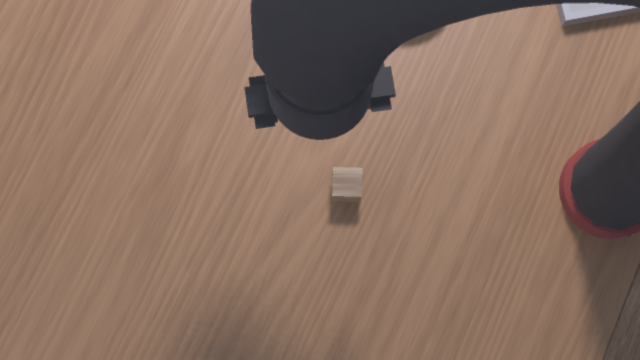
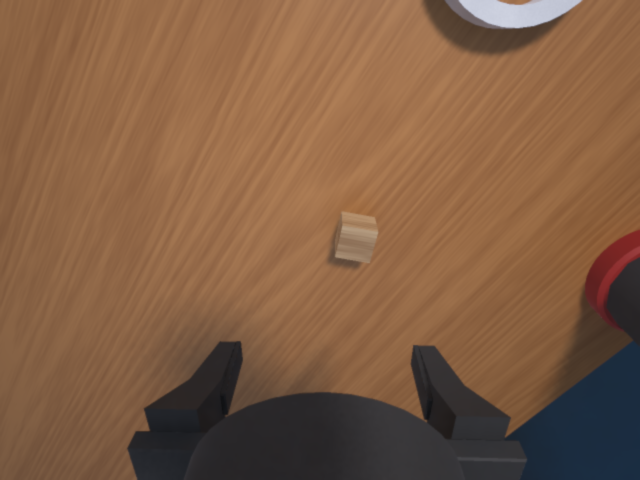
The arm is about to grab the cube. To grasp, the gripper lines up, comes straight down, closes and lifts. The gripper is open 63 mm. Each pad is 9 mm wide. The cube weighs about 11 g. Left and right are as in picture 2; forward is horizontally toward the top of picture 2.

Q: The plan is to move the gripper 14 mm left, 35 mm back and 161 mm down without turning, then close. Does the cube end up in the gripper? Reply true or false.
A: false
